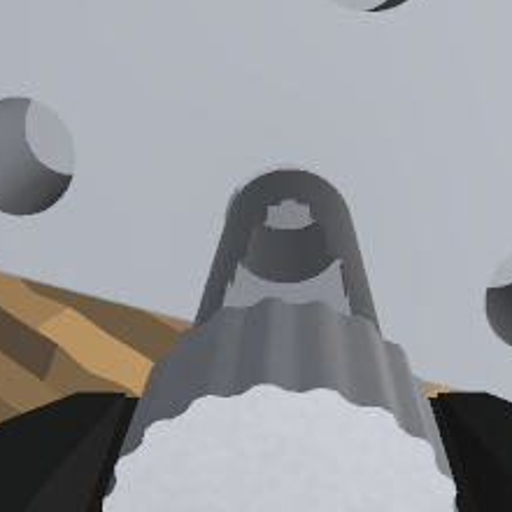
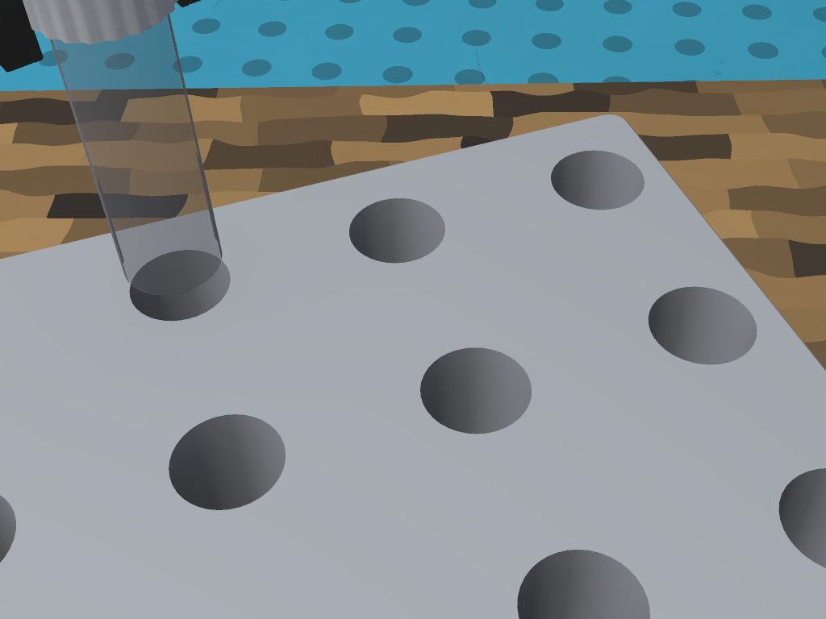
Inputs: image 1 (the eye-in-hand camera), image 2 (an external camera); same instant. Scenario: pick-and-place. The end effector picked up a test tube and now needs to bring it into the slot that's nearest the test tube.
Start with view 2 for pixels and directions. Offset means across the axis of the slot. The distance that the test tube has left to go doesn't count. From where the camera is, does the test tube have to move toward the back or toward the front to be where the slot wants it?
back
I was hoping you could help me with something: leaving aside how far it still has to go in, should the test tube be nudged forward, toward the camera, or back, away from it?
back
